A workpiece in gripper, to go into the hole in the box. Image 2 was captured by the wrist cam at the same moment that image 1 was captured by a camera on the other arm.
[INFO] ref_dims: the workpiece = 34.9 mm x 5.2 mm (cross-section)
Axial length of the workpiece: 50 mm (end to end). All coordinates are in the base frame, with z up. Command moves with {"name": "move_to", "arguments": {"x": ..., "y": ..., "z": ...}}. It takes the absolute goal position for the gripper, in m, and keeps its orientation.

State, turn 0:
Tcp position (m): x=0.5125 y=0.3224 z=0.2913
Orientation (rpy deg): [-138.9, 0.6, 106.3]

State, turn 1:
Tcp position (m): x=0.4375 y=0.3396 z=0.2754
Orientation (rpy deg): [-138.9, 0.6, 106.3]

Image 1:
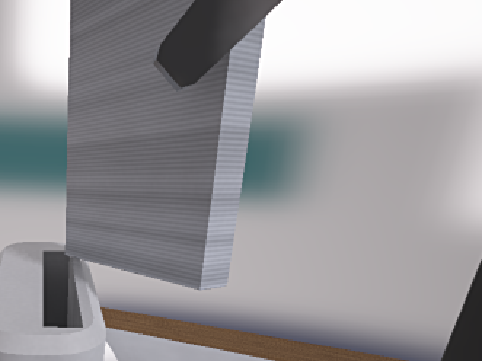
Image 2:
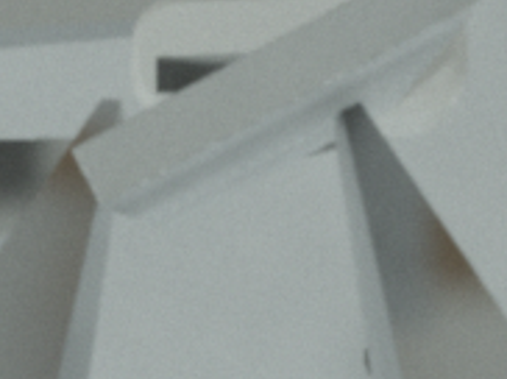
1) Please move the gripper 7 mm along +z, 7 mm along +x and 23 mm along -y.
{"name": "move_to", "arguments": {"x": 0.4445, "y": 0.3166, "z": 0.2824}}
